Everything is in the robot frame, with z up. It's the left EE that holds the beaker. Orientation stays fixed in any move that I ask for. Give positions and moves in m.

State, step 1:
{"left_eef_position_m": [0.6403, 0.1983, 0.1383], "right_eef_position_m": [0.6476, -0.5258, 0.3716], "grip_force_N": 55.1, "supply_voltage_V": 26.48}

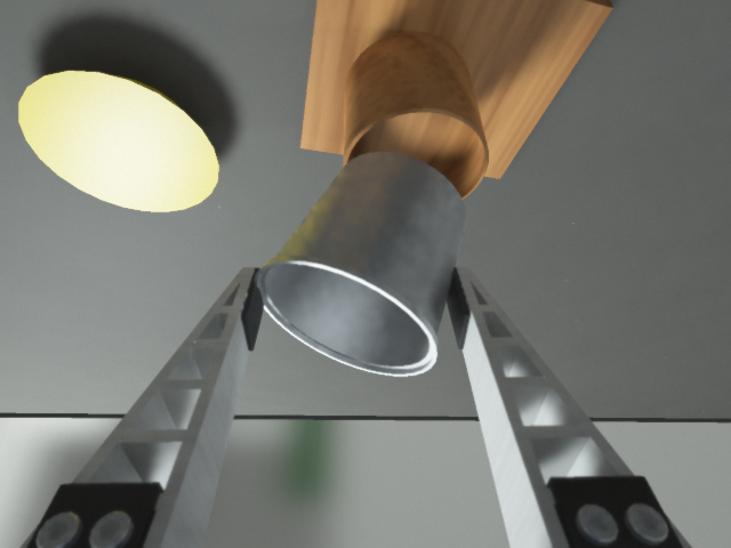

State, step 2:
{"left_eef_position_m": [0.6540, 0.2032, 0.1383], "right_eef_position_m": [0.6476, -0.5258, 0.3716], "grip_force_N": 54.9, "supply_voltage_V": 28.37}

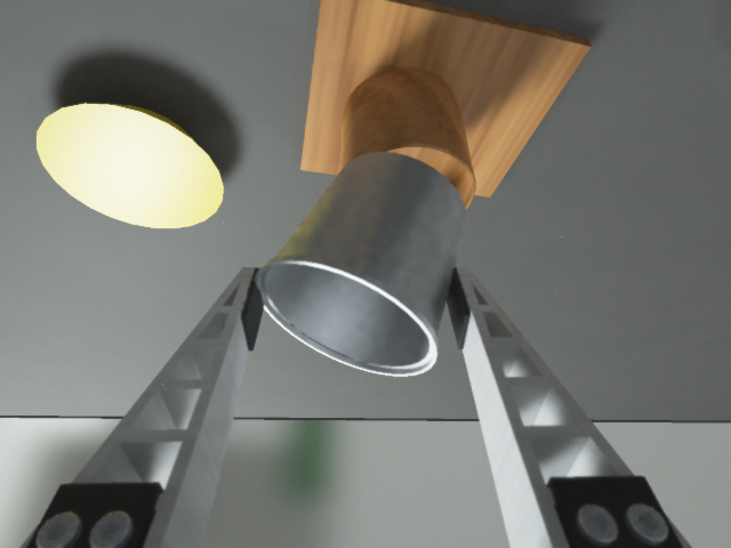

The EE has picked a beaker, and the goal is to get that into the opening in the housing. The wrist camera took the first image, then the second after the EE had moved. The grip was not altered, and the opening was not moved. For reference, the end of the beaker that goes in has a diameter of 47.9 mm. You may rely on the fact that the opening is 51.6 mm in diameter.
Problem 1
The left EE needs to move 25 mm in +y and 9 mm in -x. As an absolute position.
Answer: [0.6450, 0.2282, 0.1383]
